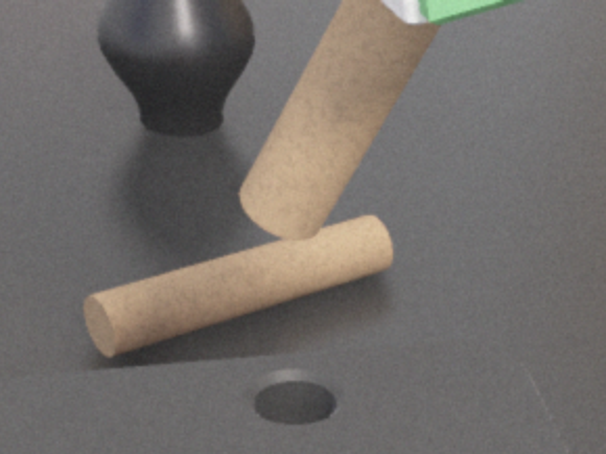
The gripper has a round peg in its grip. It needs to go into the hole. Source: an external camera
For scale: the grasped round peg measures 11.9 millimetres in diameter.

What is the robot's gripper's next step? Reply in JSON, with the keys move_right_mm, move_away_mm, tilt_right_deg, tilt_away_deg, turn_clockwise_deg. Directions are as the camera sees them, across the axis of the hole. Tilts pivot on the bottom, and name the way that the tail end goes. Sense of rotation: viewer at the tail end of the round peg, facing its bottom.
{"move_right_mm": 1.4, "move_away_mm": 0.5, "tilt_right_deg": -24, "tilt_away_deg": 12, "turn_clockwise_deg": 0}
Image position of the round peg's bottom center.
(280, 208)
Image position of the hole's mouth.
(295, 396)
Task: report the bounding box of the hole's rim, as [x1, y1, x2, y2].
[253, 373, 336, 419]
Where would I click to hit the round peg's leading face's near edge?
(277, 236)
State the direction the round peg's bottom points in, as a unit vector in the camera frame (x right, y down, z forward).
[-0.53, 0.60, 0.60]
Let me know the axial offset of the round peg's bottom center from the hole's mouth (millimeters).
31
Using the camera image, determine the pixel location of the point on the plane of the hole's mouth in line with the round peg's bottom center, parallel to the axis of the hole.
(285, 398)
